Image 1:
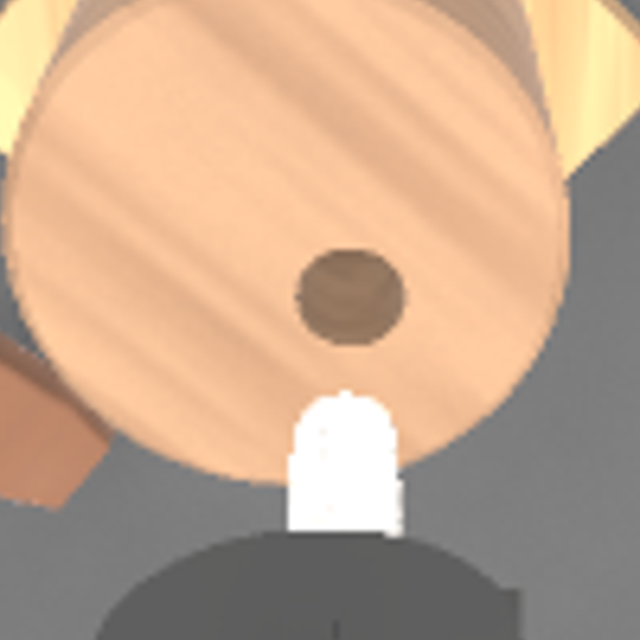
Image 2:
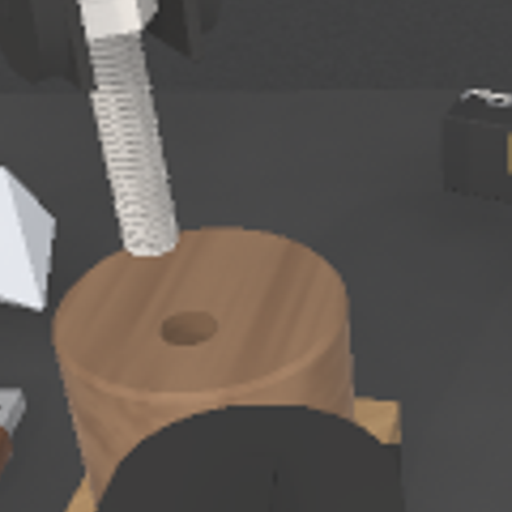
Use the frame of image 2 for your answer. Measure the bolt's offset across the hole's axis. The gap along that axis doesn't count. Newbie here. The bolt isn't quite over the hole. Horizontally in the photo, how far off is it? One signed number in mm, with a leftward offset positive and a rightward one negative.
+3.3 mm
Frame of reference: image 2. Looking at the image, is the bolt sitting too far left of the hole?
Yes
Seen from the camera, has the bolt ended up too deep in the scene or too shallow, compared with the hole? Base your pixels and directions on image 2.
Too shallow
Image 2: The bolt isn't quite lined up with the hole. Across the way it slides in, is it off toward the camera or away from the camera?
toward
